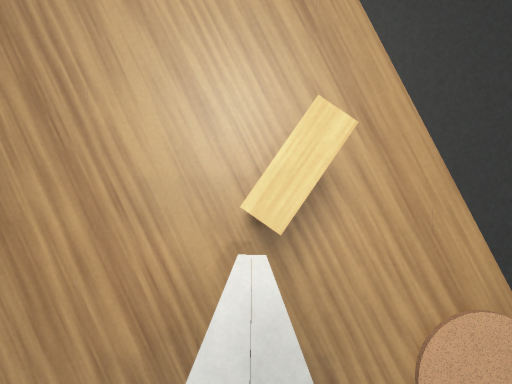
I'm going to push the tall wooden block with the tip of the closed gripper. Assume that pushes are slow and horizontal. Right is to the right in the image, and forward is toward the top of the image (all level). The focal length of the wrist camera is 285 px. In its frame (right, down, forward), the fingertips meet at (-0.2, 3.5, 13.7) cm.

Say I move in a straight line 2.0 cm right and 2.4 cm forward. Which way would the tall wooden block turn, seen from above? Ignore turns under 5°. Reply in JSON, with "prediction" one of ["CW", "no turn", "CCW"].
{"prediction": "CCW"}

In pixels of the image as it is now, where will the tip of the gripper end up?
(292, 216)

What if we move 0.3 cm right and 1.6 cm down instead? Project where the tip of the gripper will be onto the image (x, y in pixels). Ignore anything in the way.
(258, 259)

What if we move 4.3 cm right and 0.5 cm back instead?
(341, 275)
